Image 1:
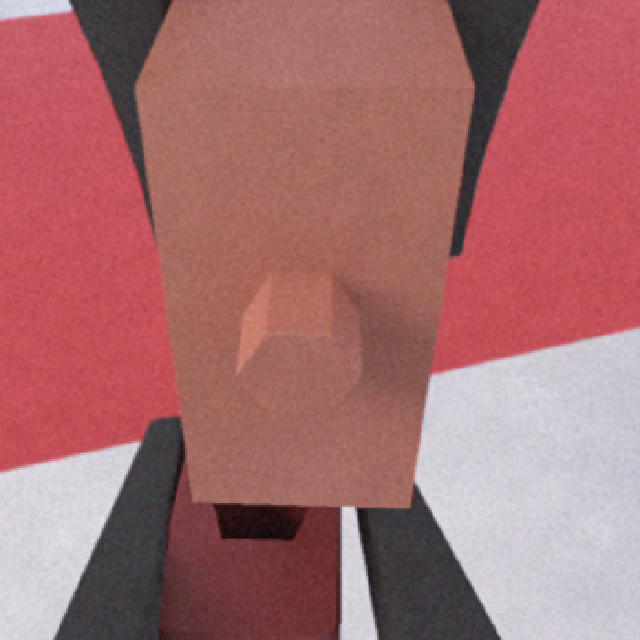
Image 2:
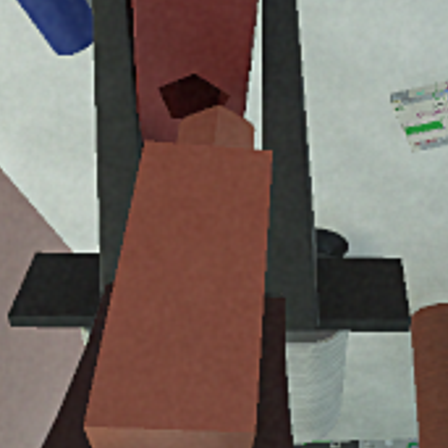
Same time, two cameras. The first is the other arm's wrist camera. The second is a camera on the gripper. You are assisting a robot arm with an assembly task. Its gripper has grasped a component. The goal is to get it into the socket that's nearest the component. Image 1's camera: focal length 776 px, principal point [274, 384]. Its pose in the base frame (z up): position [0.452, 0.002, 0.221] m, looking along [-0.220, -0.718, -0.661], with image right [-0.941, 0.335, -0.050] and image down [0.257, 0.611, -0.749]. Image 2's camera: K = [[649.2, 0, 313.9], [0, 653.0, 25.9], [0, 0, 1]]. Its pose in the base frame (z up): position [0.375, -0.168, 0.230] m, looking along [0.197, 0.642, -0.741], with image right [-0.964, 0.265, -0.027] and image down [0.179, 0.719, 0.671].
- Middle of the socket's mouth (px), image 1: [261, 502]
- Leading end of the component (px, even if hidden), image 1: [304, 466]
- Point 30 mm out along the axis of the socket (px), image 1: [248, 335]
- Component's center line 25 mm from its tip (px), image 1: [306, 328]
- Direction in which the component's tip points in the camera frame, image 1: [0.02, 0.72, 0.69]
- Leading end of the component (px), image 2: [218, 126]
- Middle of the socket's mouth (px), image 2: [193, 100]
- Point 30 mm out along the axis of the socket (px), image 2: [169, 215]
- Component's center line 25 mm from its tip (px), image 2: [204, 232]
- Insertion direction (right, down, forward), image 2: [0.02, -0.65, 0.76]
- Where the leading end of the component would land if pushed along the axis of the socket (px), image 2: [222, 101]
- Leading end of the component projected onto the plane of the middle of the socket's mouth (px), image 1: [305, 501]
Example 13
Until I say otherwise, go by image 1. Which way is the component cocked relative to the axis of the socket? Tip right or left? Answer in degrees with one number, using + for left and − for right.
1
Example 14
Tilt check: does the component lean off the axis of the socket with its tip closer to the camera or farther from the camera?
Farther
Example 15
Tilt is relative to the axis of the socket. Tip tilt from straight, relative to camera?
4° away from the camera.
